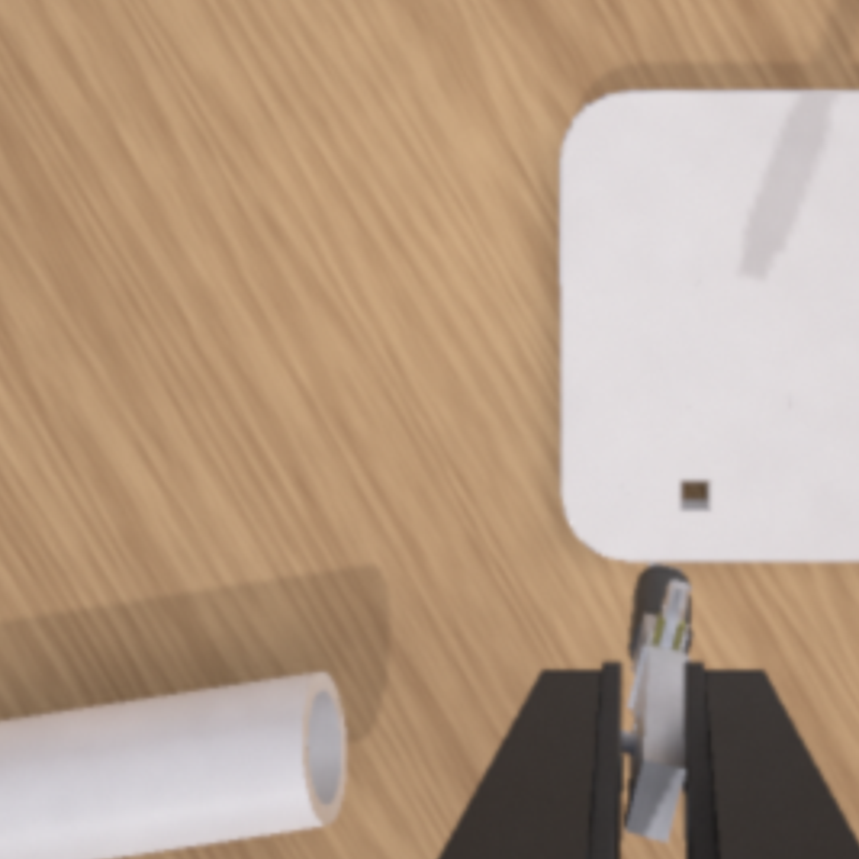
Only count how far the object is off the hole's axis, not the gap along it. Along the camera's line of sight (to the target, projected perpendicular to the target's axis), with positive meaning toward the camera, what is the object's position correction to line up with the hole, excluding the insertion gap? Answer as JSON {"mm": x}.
{"mm": -0.9}
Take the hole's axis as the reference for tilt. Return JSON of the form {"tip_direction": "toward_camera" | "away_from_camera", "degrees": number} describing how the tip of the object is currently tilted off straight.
{"tip_direction": "away_from_camera", "degrees": 2}
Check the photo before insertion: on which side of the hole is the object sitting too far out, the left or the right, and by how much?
The left, 5.6 mm
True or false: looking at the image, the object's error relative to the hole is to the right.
False
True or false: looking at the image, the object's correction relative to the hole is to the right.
True
